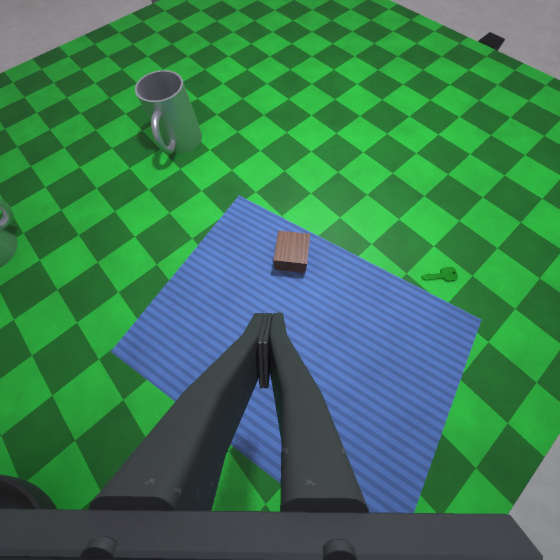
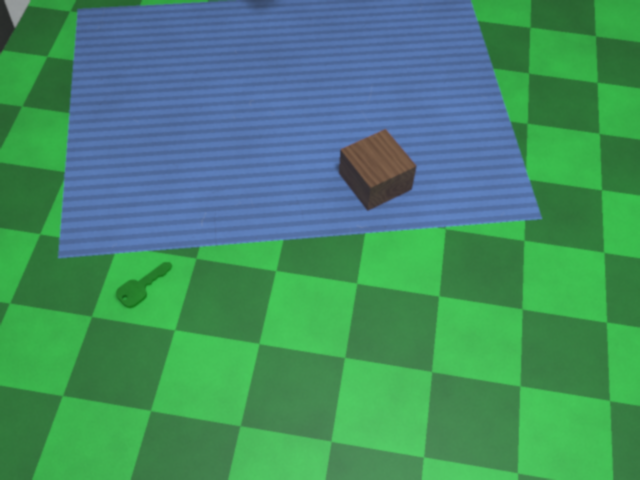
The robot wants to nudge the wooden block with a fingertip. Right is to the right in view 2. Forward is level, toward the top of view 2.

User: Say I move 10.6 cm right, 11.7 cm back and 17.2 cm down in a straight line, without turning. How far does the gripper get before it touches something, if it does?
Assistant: About 16.9 cm
